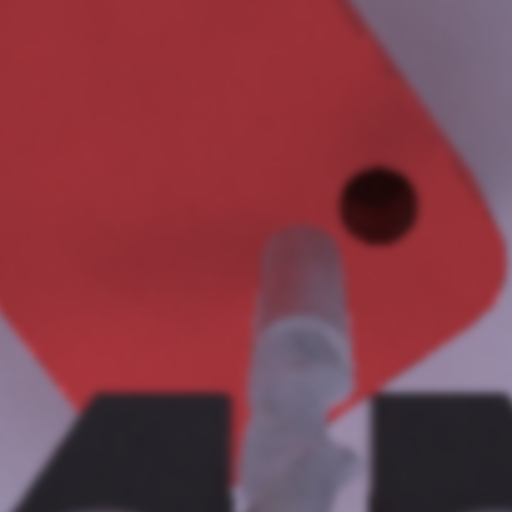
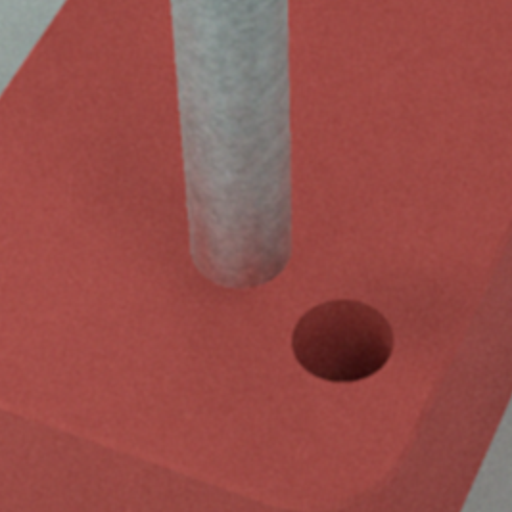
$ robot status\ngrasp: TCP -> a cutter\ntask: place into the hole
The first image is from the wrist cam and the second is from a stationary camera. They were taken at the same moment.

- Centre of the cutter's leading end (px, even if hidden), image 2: (241, 254)
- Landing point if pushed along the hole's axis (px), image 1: (302, 250)
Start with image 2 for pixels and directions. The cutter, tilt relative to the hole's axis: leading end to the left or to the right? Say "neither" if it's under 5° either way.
neither
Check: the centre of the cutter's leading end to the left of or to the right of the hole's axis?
Left
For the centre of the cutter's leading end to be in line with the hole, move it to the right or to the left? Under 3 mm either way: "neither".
Right
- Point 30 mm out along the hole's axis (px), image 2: (339, 139)
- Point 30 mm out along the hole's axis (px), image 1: (385, 256)
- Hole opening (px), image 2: (342, 340)
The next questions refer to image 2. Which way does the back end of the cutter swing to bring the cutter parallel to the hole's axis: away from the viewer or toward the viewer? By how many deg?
0°
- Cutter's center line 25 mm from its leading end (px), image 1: (301, 308)
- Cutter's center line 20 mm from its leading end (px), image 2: (235, 117)
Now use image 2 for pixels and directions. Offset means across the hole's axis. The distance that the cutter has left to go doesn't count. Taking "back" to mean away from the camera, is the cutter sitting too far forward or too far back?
too far back
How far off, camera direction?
5.7 mm too far from the camera.
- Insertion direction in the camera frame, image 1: [0.02, -0.24, 0.97]
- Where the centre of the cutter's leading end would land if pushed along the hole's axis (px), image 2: (245, 298)
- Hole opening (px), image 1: (378, 206)
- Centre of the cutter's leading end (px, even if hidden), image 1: (301, 262)
